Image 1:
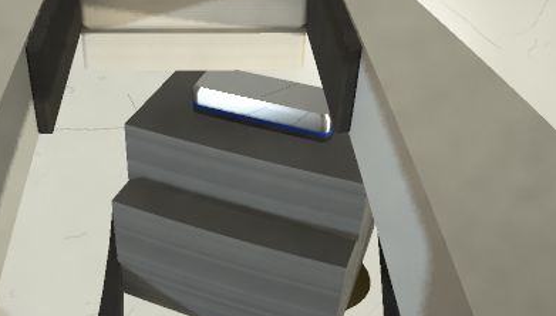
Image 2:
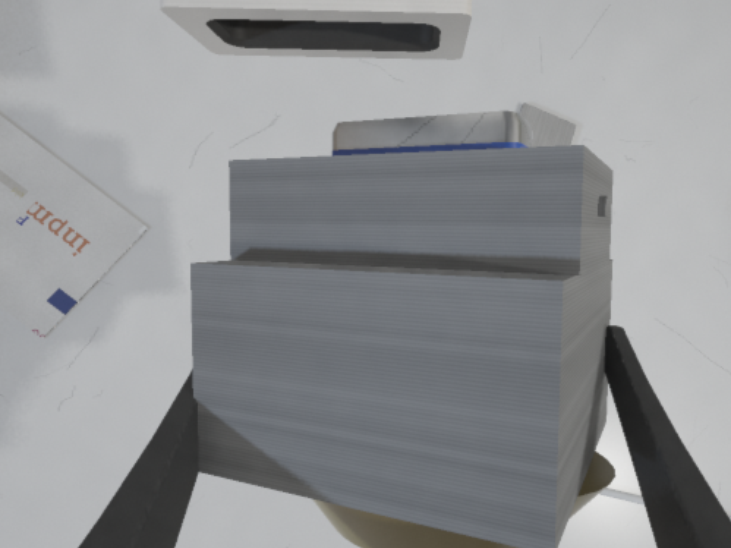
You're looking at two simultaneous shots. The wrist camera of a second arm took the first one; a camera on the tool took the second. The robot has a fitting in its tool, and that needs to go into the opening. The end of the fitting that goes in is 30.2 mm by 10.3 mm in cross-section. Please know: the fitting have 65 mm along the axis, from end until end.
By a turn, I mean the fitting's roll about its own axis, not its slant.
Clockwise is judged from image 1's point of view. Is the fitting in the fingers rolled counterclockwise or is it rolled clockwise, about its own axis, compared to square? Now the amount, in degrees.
clockwise, 25°
